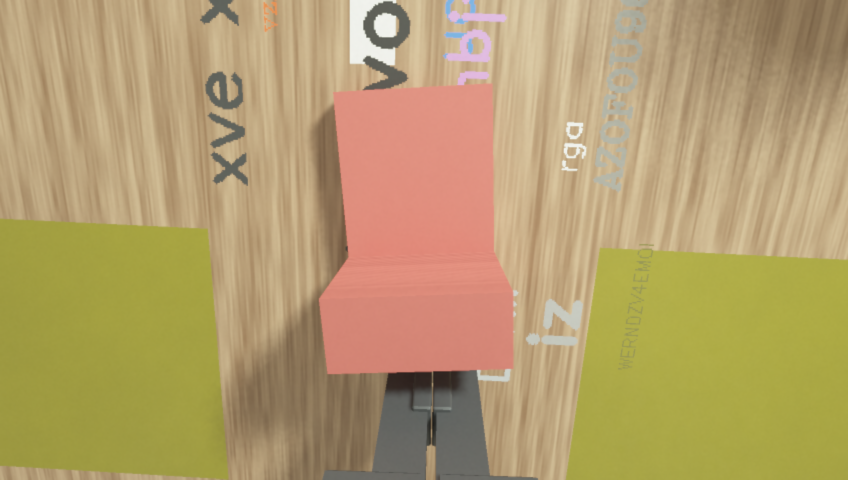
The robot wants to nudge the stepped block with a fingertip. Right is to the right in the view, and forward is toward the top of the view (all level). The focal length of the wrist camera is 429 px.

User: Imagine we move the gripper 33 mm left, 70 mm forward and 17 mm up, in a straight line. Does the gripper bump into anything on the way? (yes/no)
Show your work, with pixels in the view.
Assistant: Path of the gripper's tip: (433, 359) to (316, 161)
Height above the table: 12 mm to 29 mm
After 10 mm, a finger hits the stepped block at (406, 320).
Answer: yes

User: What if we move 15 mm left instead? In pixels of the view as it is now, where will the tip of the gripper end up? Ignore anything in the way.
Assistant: (389, 359)
